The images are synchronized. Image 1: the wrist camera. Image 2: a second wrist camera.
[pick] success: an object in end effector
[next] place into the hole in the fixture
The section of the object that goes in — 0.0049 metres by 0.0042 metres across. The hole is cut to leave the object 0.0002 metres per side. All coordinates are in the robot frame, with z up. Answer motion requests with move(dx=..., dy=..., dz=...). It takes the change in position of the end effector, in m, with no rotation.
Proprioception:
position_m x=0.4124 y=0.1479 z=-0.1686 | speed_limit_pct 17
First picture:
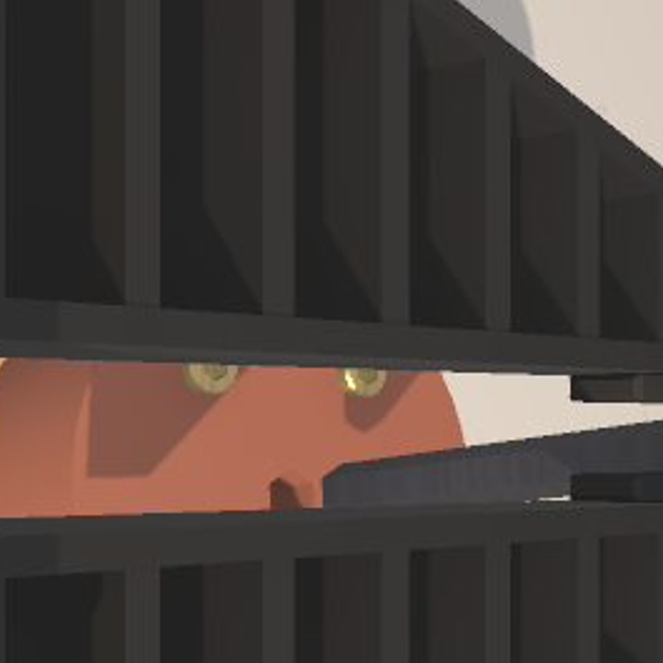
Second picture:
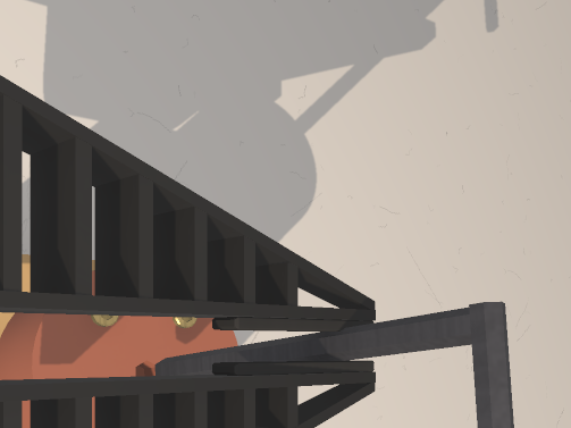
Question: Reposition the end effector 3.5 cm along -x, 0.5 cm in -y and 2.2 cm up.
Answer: move(dx=-0.0350, dy=-0.0050, dz=0.0220)

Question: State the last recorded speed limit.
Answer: 17%

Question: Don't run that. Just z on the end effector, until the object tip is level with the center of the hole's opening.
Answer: move(dx=0.0000, dy=0.0000, dz=-0.0072)
